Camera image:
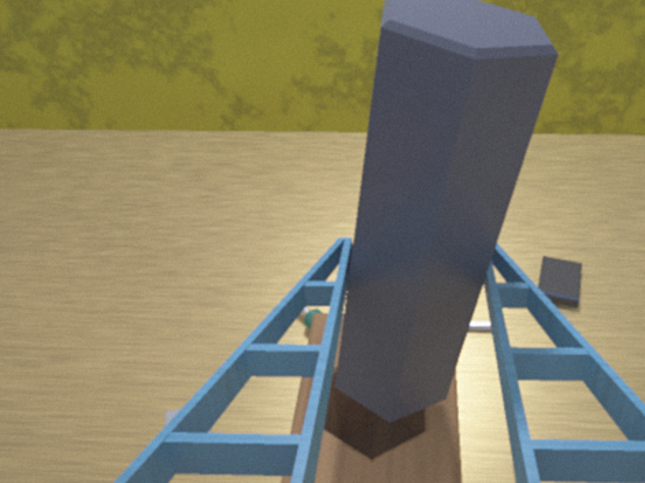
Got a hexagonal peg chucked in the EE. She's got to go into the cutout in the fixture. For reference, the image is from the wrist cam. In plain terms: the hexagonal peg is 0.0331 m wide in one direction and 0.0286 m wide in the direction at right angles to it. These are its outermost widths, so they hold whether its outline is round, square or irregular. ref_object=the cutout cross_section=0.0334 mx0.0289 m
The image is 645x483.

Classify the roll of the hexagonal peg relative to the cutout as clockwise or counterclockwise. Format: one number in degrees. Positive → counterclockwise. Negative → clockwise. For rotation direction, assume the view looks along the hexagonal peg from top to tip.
1
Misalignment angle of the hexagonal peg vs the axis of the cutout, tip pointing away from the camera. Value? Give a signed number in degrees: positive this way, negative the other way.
-4
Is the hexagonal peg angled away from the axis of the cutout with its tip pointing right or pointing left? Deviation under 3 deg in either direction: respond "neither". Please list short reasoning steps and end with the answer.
Tip at [391, 369]
50 mm back along its center line: [423, 222]
If it were straight, that would be at [384, 234]
The difference has a component of 40.8 px right
At about 4.71 px/mm, that's 40.8 / 4.71 = 8.7 mm
Its top leans asin(8.7 / 50) = 10° that way, so its tip points left
=> left
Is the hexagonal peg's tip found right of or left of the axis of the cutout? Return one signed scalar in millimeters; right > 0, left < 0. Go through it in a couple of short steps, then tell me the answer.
Tip at [391, 369], cutout at [375, 399]
Gap along the axis ≈ 15.1 mm
Pushed straight in, it lands at [392, 399]
Its miss has a component of 17.0 px right
Scale that way ≈ 3.5 px/mm
Offset = 17.0 / 3.5 = 4.9 mm
=> 4.9
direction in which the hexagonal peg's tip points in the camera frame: [-0.14, 0.81, 0.57]
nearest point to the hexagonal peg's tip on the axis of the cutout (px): [372, 370]
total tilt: 11 deg
